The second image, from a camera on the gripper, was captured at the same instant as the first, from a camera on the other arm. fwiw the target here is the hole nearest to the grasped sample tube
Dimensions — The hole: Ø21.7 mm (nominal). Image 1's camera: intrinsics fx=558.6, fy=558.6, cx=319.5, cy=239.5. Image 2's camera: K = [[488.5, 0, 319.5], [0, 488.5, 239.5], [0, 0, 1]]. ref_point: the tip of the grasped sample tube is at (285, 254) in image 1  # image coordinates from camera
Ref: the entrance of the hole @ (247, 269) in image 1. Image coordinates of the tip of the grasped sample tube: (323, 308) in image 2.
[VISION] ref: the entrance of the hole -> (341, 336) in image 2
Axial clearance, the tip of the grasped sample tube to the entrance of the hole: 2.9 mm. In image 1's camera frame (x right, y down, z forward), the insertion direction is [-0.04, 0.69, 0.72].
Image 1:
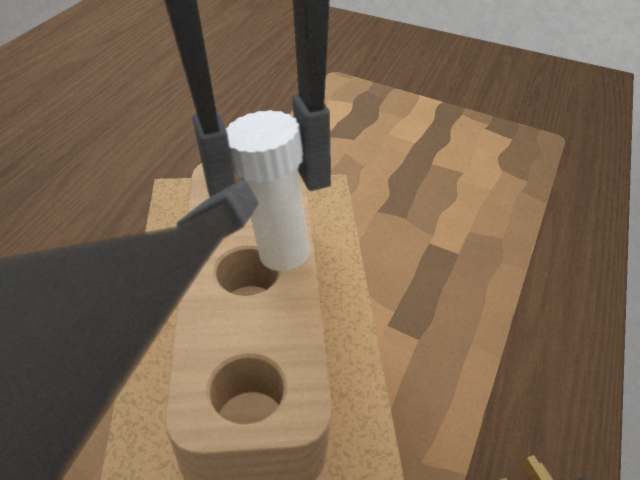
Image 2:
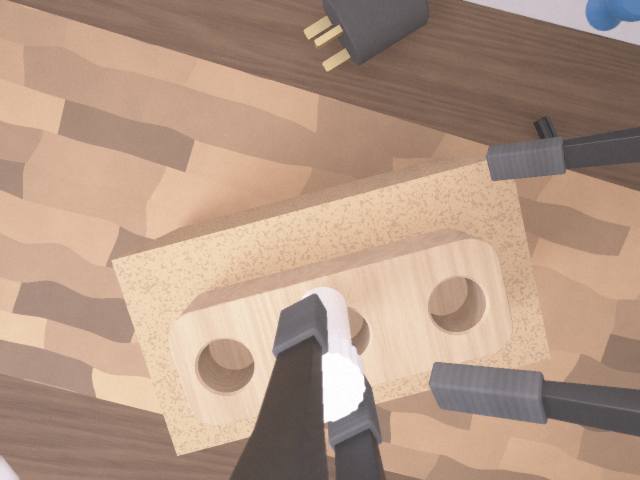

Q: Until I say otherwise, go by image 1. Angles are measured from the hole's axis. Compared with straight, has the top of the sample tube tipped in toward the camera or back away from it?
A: It has tipped 4 degrees back away from the camera.
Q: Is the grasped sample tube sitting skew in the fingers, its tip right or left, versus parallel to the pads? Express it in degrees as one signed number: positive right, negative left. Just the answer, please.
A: 3
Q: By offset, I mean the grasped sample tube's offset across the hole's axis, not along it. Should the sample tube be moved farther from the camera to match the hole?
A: No
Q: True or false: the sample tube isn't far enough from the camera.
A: False
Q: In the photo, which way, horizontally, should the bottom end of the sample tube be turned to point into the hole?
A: Left
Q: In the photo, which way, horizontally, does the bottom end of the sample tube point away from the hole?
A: Right
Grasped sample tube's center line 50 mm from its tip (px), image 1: (261, 133)
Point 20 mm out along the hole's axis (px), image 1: (244, 229)
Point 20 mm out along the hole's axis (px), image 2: (346, 356)
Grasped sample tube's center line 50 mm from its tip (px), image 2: (324, 385)
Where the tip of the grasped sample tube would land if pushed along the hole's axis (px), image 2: (322, 305)
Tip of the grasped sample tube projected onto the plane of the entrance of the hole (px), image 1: (285, 259)
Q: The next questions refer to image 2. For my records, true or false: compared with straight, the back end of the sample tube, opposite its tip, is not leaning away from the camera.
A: False
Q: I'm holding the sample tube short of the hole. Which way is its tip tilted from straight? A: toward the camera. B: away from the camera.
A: A
